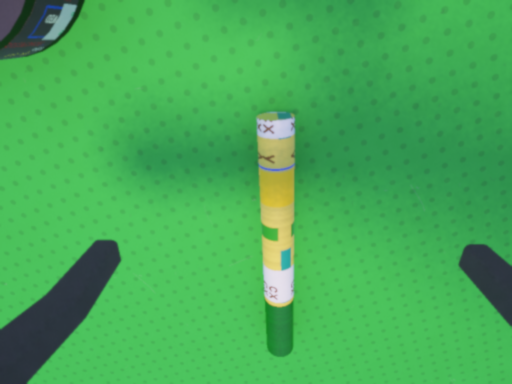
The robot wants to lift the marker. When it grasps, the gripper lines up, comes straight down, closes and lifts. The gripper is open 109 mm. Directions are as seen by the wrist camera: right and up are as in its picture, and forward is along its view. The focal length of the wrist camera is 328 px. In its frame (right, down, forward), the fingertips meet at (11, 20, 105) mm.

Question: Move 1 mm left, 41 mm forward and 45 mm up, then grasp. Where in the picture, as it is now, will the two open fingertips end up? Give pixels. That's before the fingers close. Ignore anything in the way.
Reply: (155, 133) and (401, 135)

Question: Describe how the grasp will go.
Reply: It's held firmly, and lifts cleanly.
